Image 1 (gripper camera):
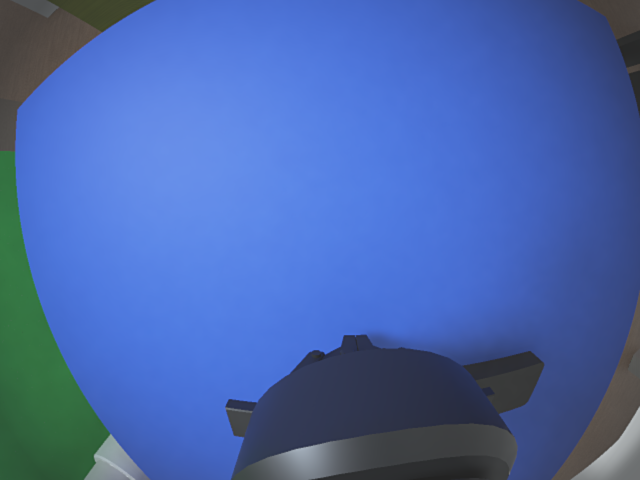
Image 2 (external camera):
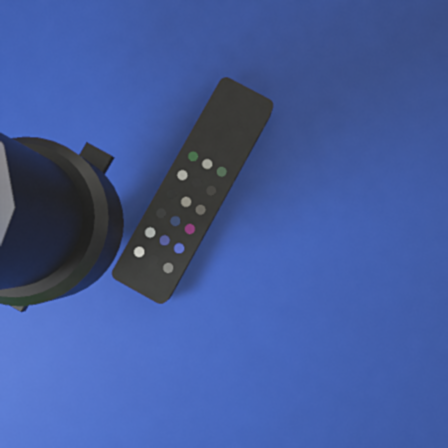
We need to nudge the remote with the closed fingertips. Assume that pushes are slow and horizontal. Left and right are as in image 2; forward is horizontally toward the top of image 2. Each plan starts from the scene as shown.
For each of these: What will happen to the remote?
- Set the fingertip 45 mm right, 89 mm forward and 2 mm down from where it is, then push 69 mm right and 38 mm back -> It slides, and turns clockwise by about 35° (seen from above).
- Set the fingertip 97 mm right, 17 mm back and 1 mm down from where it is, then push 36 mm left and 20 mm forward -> It slides, and turns clockwise by about 20° (seen from above).
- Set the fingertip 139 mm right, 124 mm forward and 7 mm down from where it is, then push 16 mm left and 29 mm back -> It slides along with almost no turn.
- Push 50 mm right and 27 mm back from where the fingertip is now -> It slides, and turns counterclockwise by about 20° (seen from above).
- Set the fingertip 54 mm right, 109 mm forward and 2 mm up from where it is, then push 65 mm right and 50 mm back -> It slides, and turns clockwise by about 30° (seen from above).
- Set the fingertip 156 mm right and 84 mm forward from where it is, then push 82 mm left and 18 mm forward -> It slides, and turns counterclockwise by about 35° (seen from above).
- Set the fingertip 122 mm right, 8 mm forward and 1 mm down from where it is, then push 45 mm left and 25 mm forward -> It slides along with almost no turn.
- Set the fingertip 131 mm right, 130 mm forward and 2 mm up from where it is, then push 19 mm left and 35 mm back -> It slides along with almost no turn.
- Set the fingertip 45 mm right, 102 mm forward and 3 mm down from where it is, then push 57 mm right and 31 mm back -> It slides, and turns clockwise by about 20° (seen from above).
